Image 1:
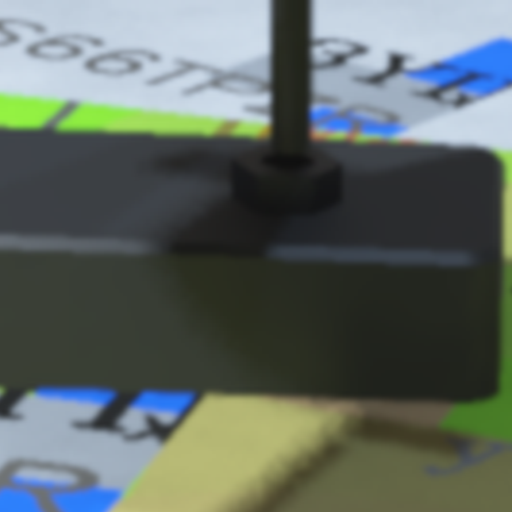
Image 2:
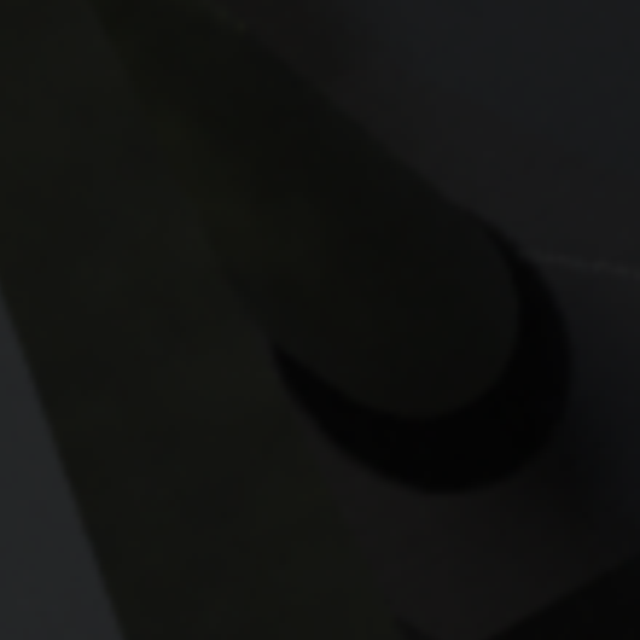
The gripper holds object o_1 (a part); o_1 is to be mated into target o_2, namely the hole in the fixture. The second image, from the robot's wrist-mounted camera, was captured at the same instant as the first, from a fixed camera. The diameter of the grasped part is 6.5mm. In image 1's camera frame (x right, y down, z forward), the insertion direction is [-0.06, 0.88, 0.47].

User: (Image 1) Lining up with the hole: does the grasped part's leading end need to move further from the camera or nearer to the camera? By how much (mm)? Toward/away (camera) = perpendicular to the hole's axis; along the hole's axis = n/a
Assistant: 0 mm
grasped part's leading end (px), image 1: [290, 147]
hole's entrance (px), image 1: [287, 160]
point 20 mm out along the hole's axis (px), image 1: [287, 31]
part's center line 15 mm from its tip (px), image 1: [291, 50]
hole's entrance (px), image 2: [415, 339]
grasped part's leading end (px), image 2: [396, 296]
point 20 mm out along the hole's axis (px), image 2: [145, 133]
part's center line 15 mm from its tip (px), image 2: [196, 141]
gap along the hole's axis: 2 mm
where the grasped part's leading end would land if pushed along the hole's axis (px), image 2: [420, 314]
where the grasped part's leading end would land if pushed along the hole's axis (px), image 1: [290, 159]
